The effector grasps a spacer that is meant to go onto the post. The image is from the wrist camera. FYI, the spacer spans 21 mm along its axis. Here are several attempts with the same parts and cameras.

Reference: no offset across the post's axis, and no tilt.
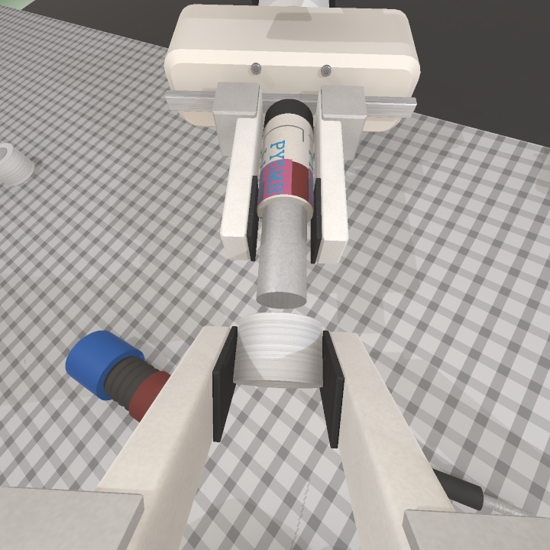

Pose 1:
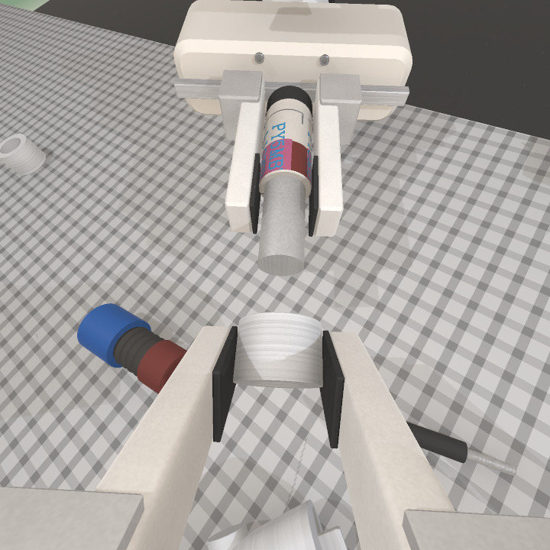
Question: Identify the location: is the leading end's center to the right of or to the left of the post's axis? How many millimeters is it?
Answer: 1.0 mm right

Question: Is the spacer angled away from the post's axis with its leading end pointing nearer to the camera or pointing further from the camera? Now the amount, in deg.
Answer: 1° nearer

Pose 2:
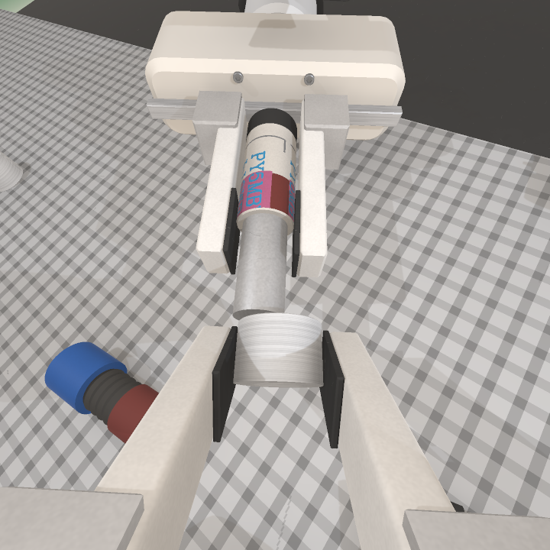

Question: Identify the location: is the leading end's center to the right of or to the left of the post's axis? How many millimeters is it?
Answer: 7.9 mm right

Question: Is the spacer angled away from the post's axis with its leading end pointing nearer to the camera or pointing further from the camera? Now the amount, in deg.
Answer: 1° nearer

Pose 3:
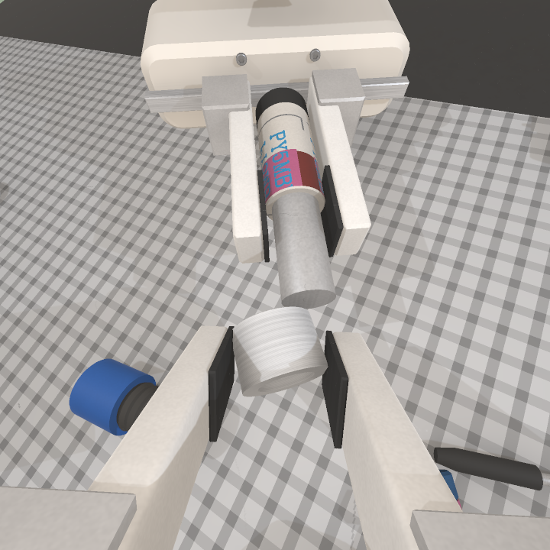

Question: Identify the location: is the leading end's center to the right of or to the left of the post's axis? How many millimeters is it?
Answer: 14.5 mm left

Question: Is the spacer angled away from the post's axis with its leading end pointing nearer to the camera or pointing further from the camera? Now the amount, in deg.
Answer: 4° further
